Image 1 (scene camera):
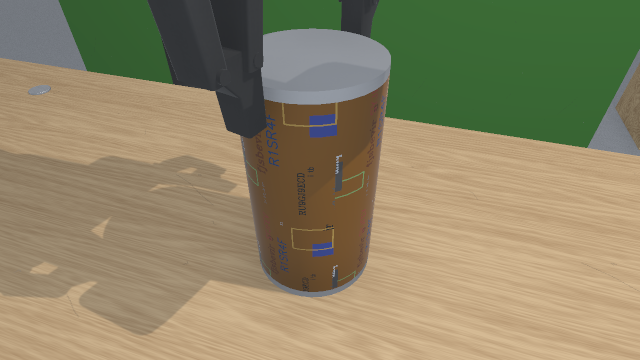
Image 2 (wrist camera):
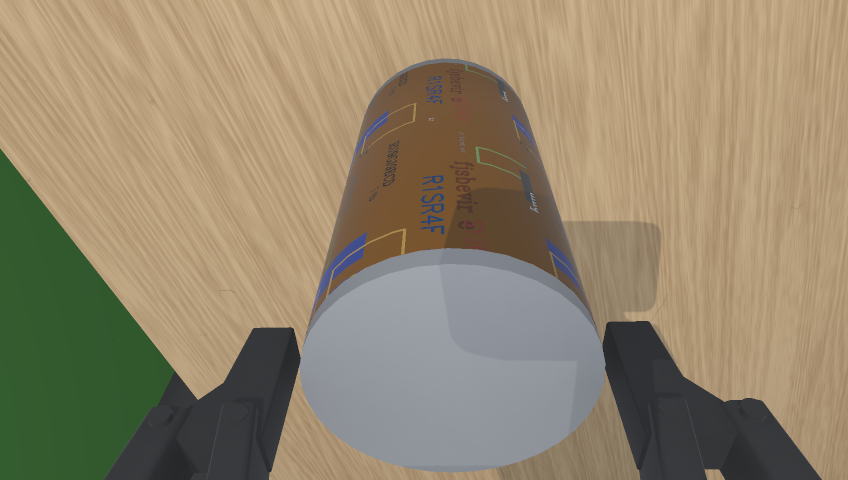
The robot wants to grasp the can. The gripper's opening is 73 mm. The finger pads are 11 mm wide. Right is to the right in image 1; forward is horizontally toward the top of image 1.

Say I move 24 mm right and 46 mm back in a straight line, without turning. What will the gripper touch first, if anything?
The can
